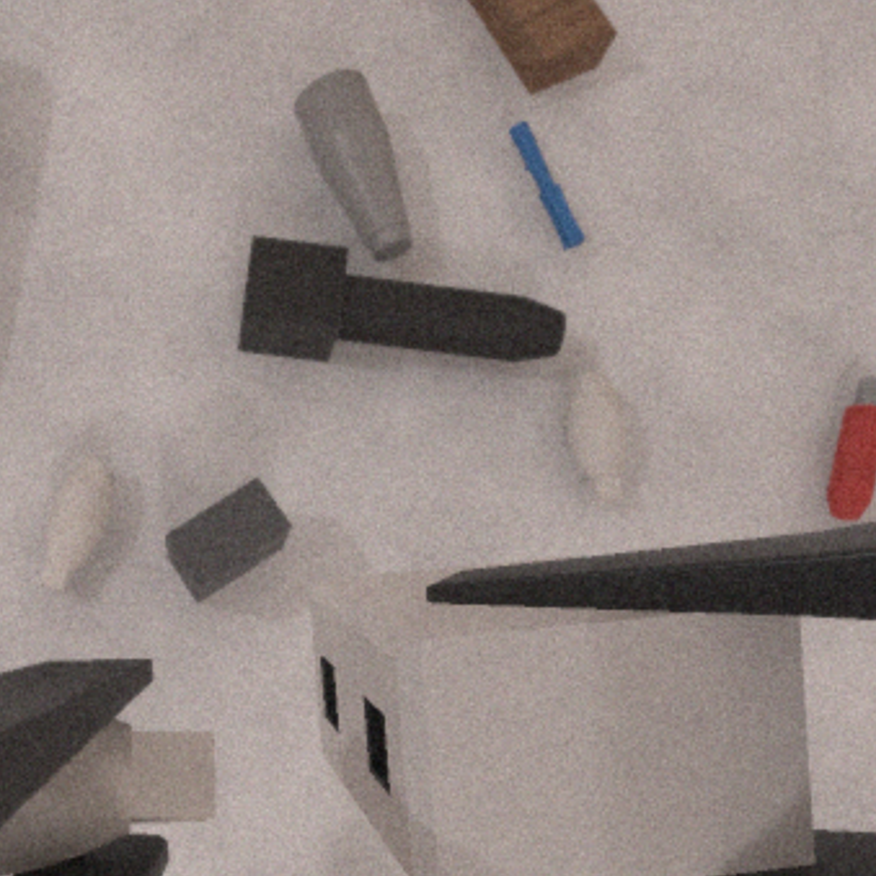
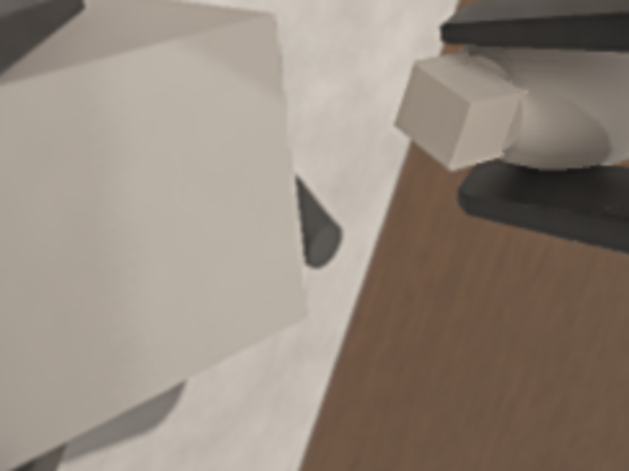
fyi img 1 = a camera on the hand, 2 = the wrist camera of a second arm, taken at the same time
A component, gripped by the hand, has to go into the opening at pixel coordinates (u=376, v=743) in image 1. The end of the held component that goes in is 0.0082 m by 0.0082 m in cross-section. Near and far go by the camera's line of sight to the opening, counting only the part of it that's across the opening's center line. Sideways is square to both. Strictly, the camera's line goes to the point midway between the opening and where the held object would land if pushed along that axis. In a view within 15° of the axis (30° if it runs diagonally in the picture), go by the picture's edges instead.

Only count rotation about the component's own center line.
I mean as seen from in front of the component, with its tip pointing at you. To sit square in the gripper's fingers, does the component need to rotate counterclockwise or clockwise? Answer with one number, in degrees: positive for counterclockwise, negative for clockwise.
24
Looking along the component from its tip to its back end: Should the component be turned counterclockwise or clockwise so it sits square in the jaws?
counterclockwise
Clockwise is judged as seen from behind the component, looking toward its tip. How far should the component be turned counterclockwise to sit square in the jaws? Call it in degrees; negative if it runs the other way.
-24
